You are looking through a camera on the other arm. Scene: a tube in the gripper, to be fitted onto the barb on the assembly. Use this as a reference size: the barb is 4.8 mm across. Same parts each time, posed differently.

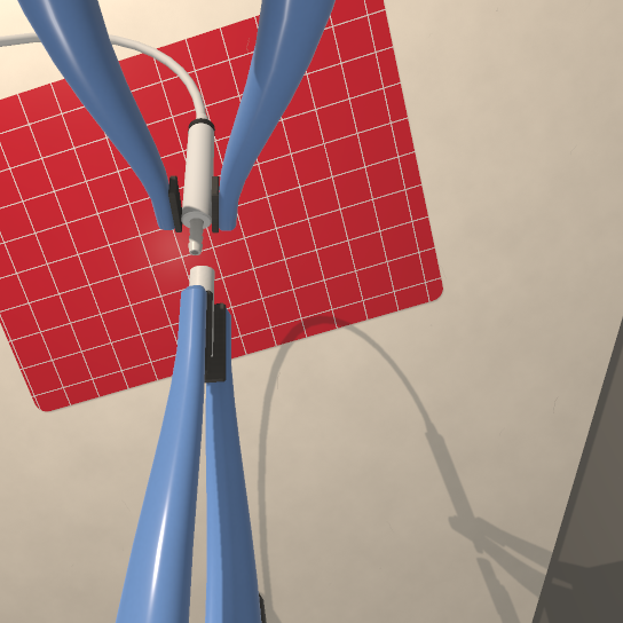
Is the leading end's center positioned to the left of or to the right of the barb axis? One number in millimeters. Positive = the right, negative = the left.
2.6
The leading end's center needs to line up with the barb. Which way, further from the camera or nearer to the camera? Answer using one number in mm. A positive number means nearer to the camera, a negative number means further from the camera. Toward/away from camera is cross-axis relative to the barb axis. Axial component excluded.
3.6
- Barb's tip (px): x=195, y=252

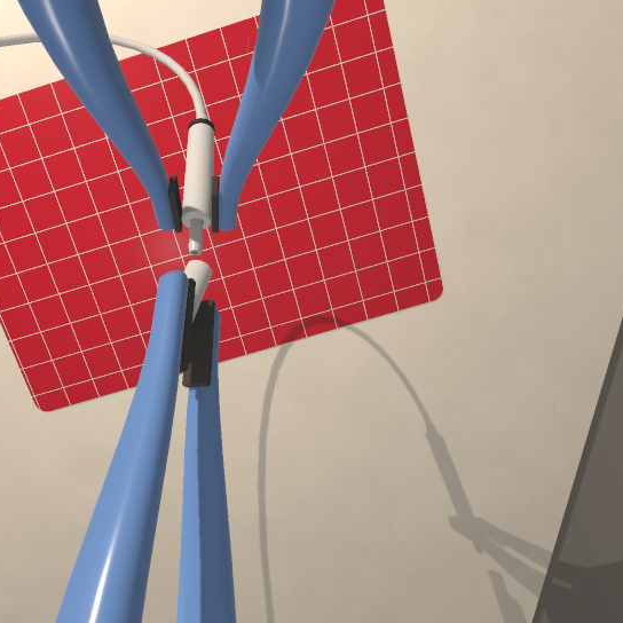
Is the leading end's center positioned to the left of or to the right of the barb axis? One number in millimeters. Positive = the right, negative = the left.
1.7
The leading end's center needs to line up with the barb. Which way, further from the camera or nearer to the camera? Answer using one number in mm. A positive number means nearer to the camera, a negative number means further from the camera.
-4.5
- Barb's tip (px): x=195, y=252

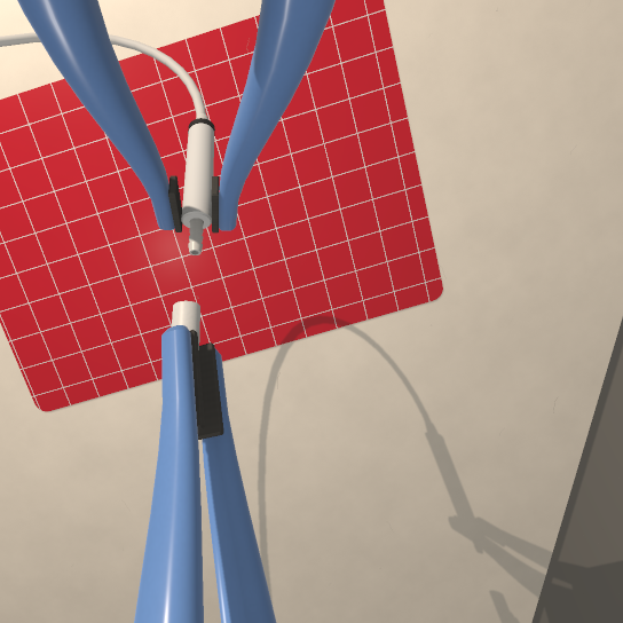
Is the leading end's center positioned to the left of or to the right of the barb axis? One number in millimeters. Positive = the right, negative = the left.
-1.6
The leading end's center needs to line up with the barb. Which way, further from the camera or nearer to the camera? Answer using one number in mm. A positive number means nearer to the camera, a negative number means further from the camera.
-1.8
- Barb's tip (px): x=195, y=252

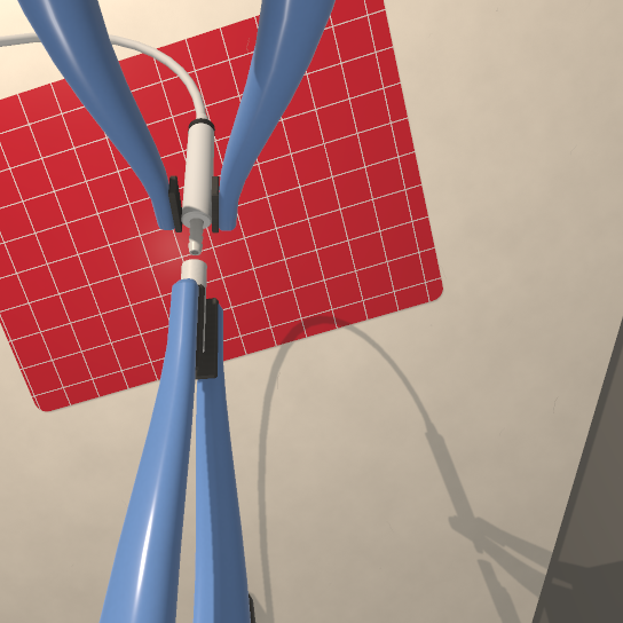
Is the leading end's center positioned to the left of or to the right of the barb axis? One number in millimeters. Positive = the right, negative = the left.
0.0
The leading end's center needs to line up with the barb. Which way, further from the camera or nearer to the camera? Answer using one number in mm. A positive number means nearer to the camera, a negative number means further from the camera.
0.0
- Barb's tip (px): x=195, y=252

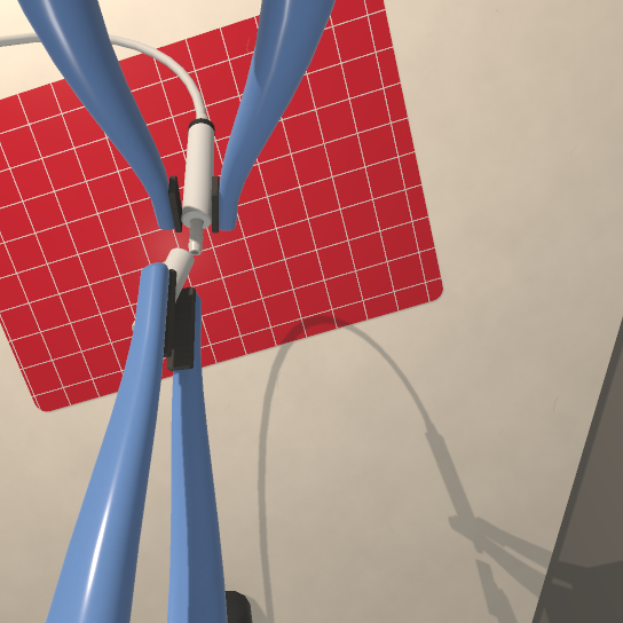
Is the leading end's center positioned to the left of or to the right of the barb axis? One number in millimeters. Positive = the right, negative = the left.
-3.9
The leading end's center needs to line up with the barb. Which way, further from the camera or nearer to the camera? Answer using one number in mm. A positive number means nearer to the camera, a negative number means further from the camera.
-3.4
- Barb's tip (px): x=195, y=252
